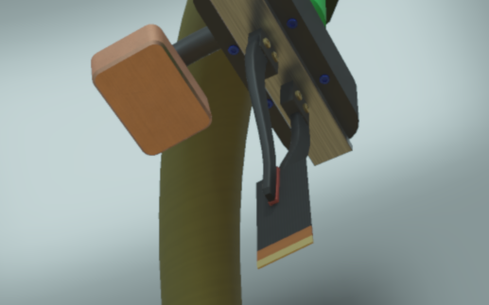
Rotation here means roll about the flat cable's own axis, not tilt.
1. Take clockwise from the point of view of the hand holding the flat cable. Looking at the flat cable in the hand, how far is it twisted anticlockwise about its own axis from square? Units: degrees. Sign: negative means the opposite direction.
-3
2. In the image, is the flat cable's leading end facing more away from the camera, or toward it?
Toward
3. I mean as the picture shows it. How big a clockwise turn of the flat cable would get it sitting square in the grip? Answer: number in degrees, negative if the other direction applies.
3
